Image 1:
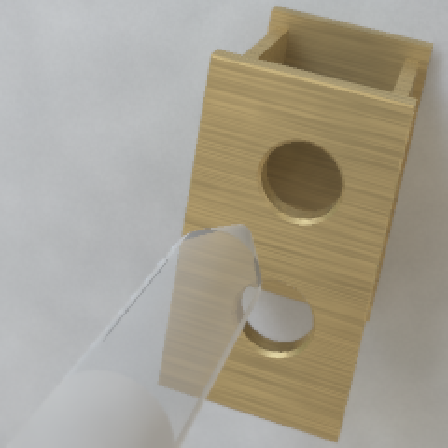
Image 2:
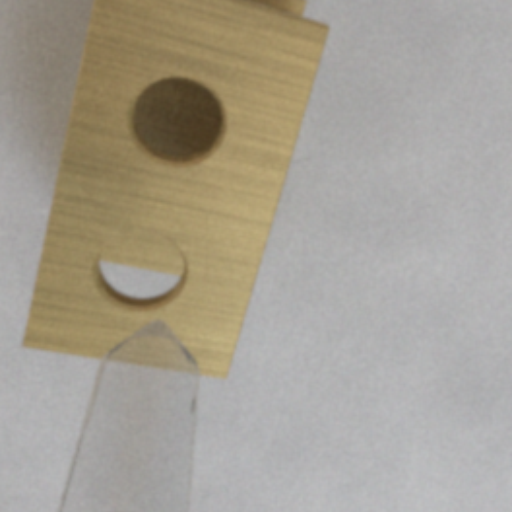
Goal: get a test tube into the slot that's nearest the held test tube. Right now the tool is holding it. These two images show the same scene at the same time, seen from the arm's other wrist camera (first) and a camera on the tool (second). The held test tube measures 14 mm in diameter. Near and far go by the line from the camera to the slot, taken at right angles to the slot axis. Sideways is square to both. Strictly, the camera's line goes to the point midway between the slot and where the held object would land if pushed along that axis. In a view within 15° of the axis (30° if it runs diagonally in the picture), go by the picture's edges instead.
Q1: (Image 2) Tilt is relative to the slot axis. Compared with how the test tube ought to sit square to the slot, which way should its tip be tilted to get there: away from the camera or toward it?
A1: Away from the camera

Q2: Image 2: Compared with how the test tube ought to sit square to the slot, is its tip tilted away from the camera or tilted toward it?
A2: Toward it

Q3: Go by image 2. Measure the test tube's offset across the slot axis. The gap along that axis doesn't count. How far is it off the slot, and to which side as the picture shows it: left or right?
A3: 4 mm to the right

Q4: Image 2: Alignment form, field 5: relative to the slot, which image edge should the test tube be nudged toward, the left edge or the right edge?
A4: Left edge
